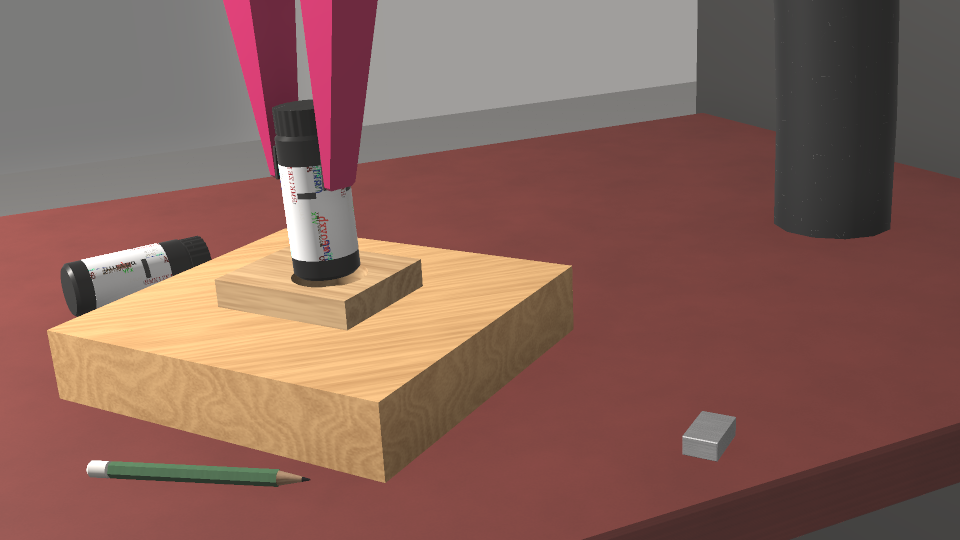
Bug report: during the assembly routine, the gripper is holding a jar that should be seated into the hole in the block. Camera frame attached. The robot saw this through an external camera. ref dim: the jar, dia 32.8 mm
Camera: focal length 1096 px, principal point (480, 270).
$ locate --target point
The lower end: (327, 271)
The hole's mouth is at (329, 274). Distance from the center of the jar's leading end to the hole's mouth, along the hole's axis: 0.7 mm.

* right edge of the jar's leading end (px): (356, 267)
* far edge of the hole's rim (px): (328, 262)
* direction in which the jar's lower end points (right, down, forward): [0.08, 0.95, 0.31]
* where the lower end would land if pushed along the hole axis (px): (327, 272)
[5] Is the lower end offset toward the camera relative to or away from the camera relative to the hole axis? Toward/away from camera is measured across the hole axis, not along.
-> away
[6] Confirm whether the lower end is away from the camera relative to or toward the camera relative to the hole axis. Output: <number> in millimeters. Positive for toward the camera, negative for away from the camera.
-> -3
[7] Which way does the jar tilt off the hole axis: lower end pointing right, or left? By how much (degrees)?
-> right, 2°
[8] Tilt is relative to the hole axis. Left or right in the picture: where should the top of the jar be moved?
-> Right
